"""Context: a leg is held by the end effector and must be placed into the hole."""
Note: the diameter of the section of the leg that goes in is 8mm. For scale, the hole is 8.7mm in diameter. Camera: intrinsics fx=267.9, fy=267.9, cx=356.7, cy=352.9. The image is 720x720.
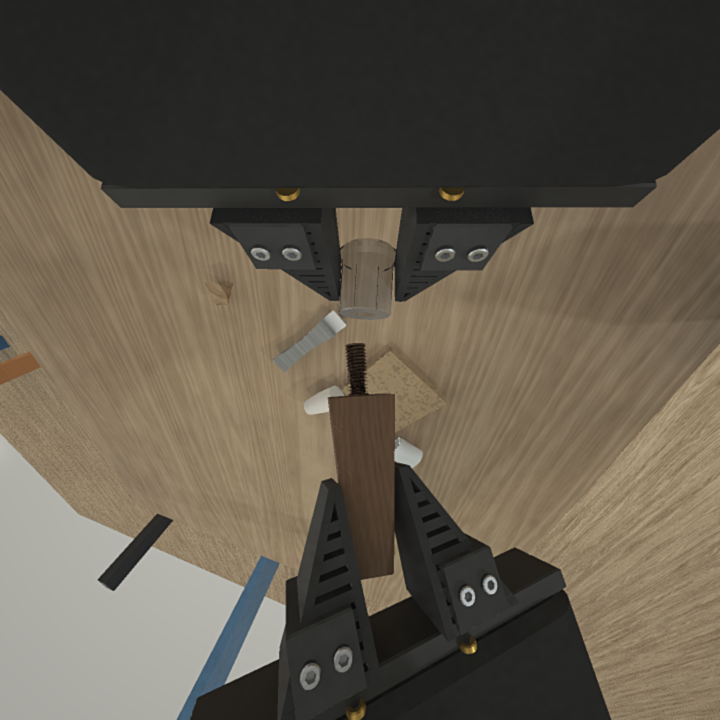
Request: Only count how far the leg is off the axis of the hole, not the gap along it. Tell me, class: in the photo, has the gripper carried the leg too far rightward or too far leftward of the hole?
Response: It has carried it too far leftward.
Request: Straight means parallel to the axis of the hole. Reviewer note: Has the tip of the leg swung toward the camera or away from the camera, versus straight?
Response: The tip has swung 3° away from the camera.
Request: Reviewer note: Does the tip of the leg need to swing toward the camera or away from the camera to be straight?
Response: The tip needs to swing 3° toward the camera.
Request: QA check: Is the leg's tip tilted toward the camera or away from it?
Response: The tip is tilted 3° away from the camera.
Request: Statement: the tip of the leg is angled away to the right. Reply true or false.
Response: false
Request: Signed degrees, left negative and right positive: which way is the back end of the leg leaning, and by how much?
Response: +7°
